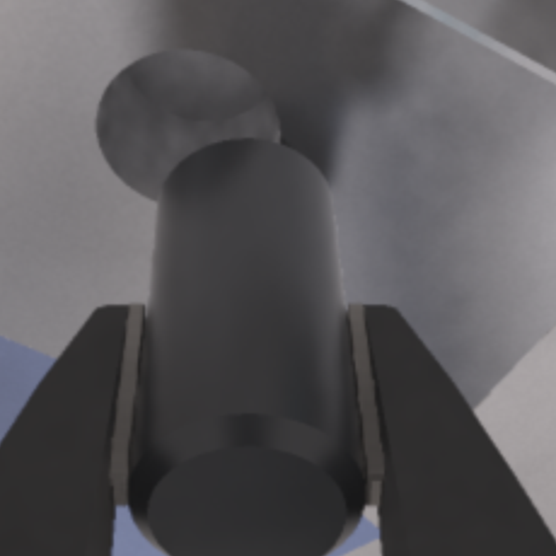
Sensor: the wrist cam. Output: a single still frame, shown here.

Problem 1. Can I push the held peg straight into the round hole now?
No. Swing the held peg's rear end 3° left, pivoting on its tip. Move the held peg 8.5 mm left and 7.6 mm closer to the camera. Then guide it straight in.
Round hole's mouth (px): [187, 132]
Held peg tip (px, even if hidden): [245, 206]
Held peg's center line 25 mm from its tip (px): [246, 333]
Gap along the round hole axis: 3.3 mm
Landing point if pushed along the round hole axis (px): [246, 191]
